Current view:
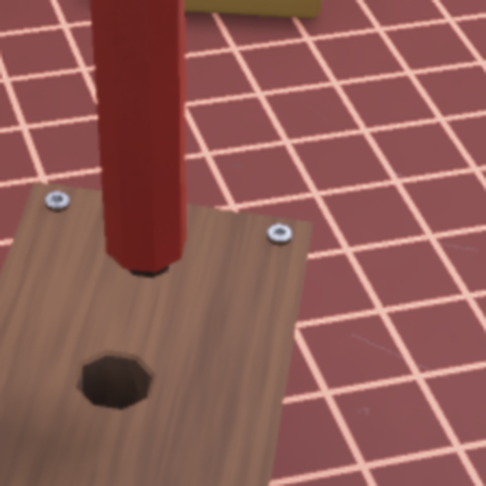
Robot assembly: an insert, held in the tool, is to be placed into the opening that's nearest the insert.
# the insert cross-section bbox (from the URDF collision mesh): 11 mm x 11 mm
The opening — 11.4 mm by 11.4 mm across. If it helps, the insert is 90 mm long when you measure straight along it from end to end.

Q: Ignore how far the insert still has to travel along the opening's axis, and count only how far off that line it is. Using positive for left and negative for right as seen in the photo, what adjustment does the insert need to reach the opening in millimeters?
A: +3.7 mm

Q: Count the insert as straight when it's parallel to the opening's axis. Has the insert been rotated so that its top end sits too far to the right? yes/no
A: no

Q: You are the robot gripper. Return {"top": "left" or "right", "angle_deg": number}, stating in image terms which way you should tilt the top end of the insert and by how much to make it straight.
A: {"top": "right", "angle_deg": 4}

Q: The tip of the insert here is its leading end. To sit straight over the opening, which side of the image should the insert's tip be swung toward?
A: Left
